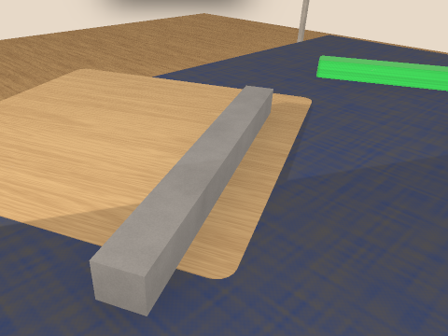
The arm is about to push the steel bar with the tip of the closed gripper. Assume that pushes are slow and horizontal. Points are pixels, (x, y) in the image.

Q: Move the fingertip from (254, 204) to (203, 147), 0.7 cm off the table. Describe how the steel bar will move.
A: It slides along with almost no turn.
